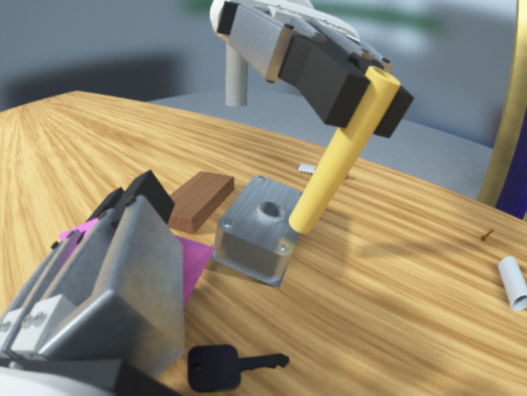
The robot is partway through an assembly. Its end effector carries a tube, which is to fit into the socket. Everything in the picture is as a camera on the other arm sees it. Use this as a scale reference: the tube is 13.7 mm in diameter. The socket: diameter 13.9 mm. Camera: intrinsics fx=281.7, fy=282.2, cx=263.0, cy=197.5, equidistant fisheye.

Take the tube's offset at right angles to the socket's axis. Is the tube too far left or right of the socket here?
right

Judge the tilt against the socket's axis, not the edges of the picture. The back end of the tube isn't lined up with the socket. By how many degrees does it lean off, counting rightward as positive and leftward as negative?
+5°

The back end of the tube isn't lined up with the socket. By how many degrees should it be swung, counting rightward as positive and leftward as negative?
-5°

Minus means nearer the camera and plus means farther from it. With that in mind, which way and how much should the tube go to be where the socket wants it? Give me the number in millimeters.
+7.3 mm

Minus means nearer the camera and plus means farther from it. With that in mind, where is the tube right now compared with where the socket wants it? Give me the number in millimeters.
-7.3 mm

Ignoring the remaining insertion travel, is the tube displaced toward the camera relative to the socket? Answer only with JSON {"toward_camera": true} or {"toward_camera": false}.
{"toward_camera": true}

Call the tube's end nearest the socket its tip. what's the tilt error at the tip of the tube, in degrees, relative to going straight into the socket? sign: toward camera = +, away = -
-11°
